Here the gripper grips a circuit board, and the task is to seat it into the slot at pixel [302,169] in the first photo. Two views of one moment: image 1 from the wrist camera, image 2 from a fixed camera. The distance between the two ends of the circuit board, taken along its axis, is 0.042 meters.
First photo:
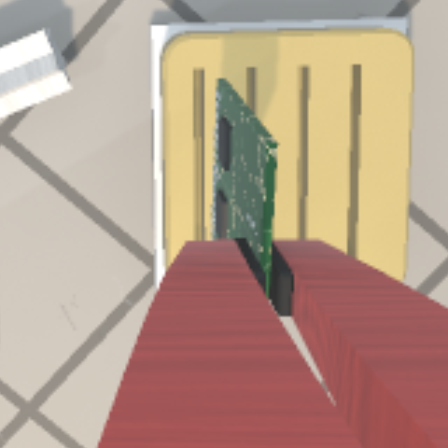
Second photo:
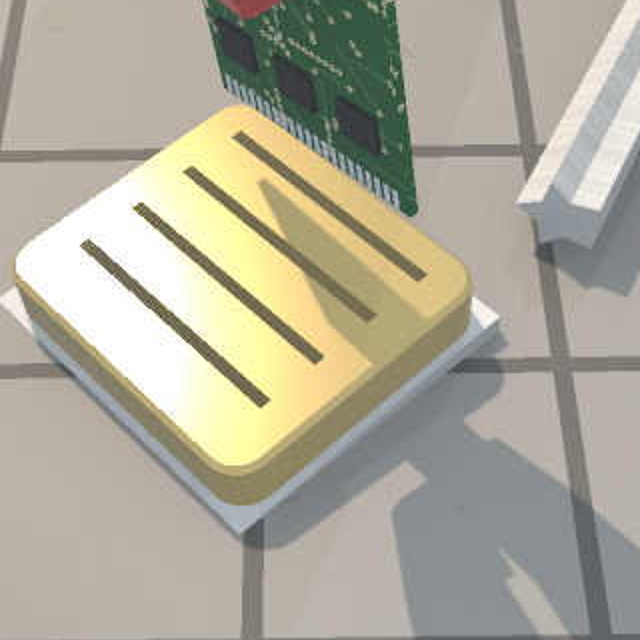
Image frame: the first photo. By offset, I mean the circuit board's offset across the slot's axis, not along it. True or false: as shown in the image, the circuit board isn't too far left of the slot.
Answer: False
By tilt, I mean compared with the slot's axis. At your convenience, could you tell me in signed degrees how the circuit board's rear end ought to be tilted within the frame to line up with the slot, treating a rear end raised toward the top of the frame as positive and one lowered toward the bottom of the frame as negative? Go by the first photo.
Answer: +6°
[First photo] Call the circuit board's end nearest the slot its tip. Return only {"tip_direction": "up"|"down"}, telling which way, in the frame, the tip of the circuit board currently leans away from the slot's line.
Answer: {"tip_direction": "up"}
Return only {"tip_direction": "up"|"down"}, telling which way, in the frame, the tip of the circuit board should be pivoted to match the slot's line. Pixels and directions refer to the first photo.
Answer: {"tip_direction": "down"}
